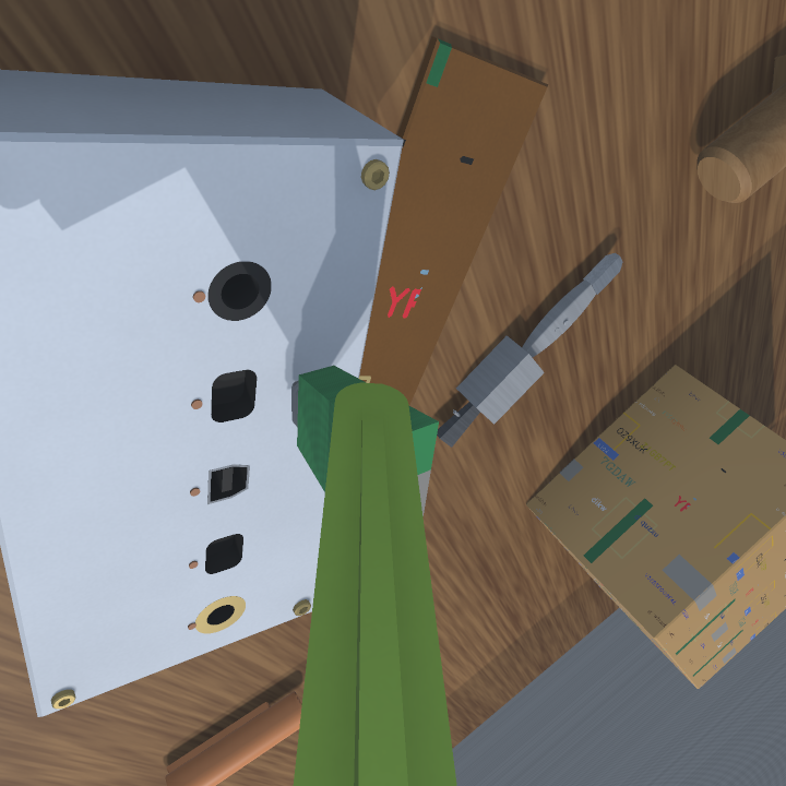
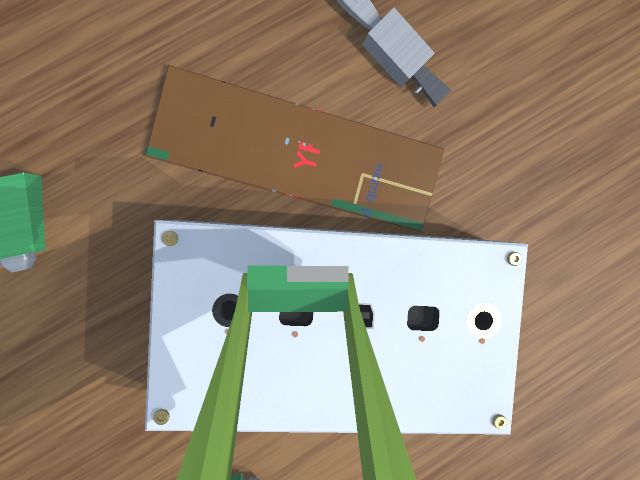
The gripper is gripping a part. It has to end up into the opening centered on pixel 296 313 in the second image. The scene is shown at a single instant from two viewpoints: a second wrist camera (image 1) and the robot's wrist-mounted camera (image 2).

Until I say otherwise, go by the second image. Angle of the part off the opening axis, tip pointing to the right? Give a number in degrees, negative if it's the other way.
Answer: 4
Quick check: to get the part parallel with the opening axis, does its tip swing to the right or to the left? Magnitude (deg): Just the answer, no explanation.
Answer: Left, 4°
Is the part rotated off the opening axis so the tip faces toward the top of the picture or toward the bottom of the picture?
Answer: Down
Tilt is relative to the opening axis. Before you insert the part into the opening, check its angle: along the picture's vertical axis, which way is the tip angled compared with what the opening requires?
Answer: Down
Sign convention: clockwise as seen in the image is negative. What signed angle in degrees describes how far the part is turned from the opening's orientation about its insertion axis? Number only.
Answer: 3
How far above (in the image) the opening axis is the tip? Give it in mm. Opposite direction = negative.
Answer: 12
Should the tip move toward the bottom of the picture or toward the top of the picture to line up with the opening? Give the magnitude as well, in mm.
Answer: Down, 12 mm
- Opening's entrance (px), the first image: [234, 396]
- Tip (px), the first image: [300, 391]
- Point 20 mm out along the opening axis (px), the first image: [278, 463]
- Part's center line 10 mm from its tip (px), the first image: [327, 418]
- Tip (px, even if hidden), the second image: [298, 277]
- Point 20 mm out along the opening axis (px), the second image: [300, 328]
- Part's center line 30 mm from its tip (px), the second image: [298, 287]
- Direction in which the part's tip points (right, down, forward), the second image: [-0.04, 0.00, 1.00]
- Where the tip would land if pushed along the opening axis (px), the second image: [297, 276]
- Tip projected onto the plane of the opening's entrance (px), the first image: [294, 383]
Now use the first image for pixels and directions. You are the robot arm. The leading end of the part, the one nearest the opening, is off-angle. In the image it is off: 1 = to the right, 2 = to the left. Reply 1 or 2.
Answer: 2
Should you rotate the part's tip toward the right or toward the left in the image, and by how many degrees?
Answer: Toward the right, 5°
